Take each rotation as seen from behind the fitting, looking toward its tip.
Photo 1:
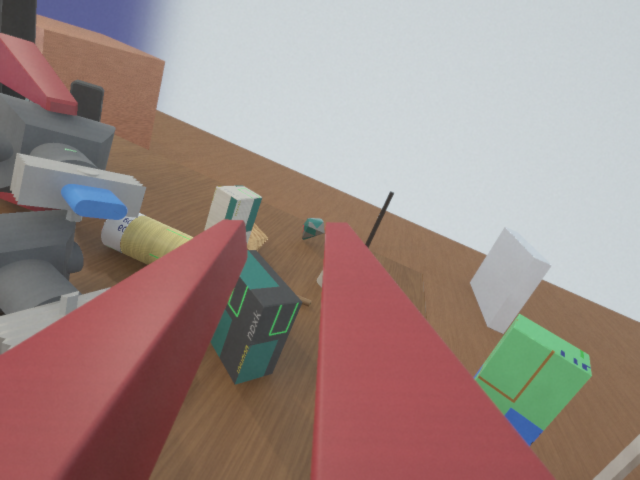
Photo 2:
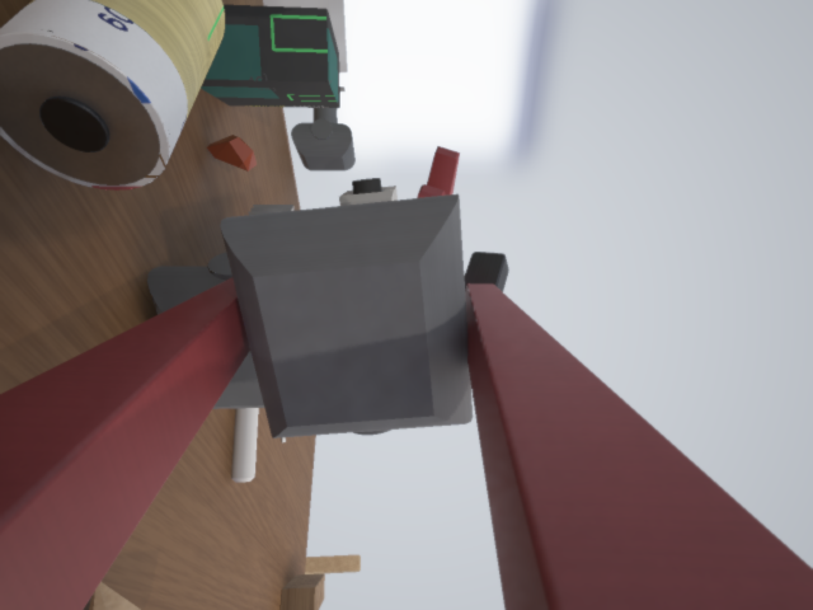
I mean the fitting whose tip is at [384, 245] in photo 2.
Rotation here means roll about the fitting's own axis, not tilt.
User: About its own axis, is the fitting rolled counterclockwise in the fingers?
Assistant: Yes
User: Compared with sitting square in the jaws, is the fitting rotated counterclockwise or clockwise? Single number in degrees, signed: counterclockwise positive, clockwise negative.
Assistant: 7
